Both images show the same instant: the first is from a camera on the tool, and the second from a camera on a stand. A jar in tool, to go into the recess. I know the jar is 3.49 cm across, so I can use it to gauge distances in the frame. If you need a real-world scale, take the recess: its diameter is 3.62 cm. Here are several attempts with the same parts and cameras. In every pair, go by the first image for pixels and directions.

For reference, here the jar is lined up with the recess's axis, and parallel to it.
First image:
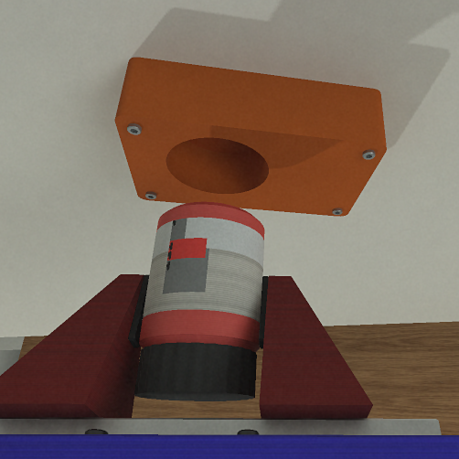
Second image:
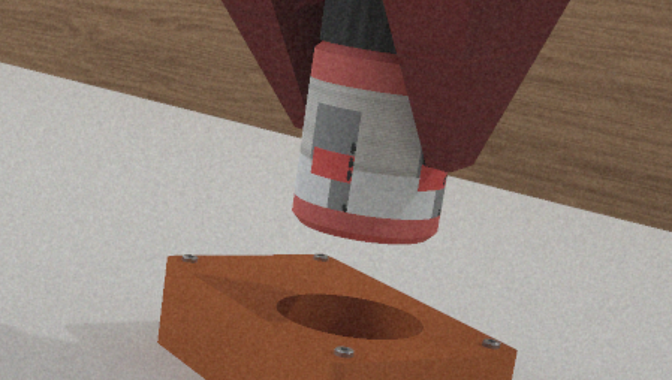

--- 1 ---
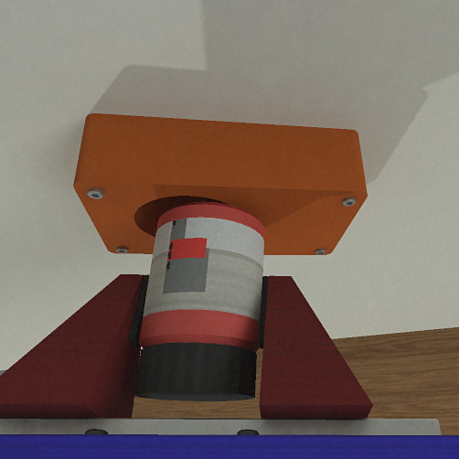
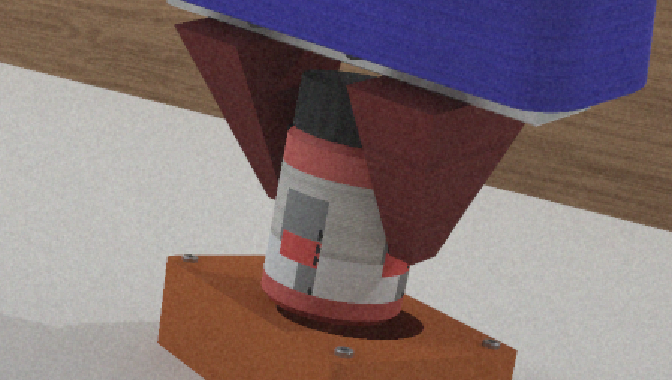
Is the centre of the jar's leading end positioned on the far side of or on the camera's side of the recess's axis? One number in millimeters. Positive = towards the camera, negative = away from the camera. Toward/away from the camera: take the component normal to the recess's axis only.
2

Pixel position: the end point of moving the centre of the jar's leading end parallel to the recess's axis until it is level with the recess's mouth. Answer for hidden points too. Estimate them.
[213, 220]

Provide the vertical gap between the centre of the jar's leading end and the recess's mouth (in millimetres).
1 mm

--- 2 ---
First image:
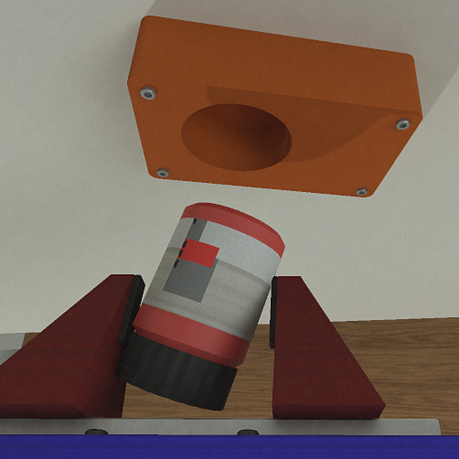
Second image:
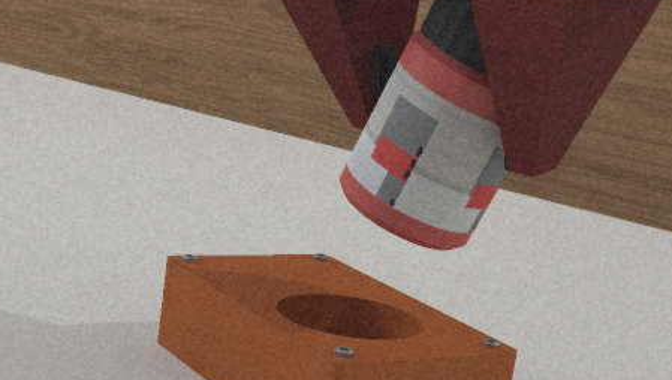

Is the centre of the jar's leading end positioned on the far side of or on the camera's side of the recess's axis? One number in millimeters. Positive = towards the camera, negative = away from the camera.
-12

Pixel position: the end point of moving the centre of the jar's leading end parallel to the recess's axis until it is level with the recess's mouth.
[241, 162]

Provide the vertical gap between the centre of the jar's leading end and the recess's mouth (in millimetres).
25 mm

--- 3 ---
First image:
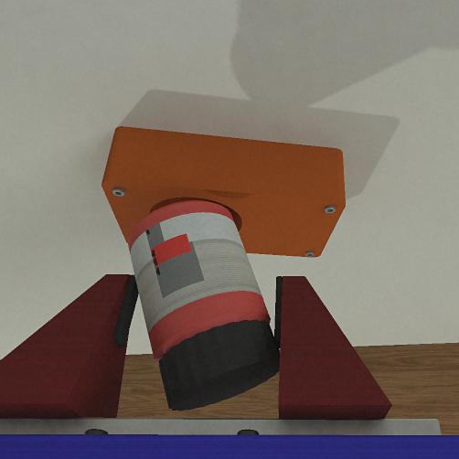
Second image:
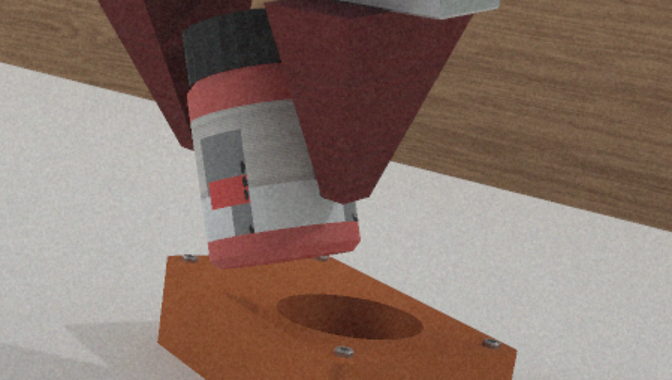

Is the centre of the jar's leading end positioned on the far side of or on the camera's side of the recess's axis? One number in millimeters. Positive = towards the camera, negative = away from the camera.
21

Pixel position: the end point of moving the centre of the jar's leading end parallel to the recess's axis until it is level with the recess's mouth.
[186, 191]

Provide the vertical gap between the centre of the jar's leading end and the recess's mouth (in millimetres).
15 mm

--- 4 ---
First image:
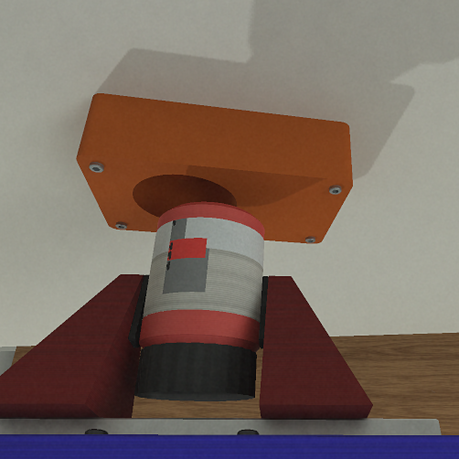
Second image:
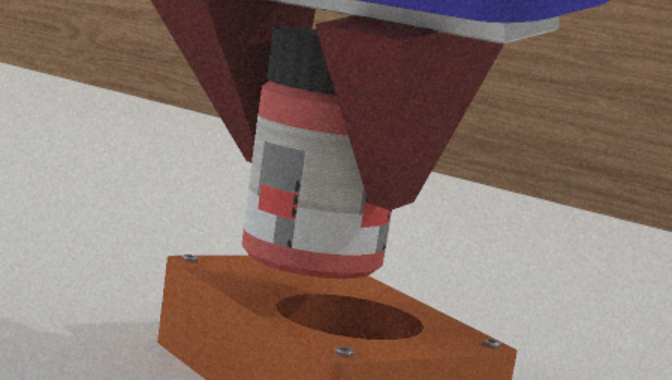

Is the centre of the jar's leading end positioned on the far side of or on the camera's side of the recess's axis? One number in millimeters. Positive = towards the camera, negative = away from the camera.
7

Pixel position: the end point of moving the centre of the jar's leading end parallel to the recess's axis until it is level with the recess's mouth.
[215, 195]

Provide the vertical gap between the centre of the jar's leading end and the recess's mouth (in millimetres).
11 mm

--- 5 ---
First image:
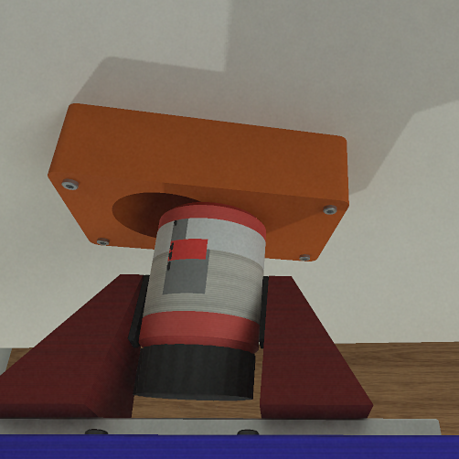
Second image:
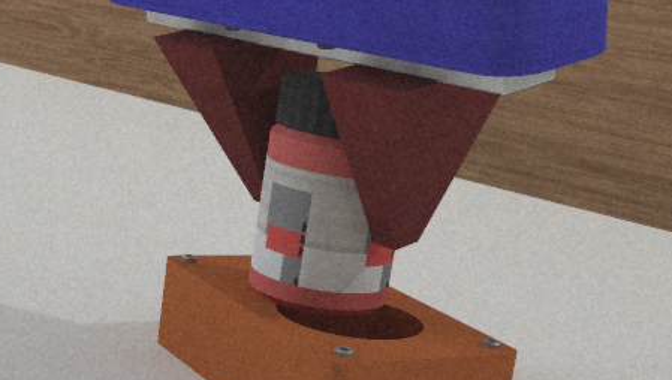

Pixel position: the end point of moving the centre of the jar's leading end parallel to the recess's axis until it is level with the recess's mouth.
[214, 222]

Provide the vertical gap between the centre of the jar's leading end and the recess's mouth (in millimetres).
0 mm
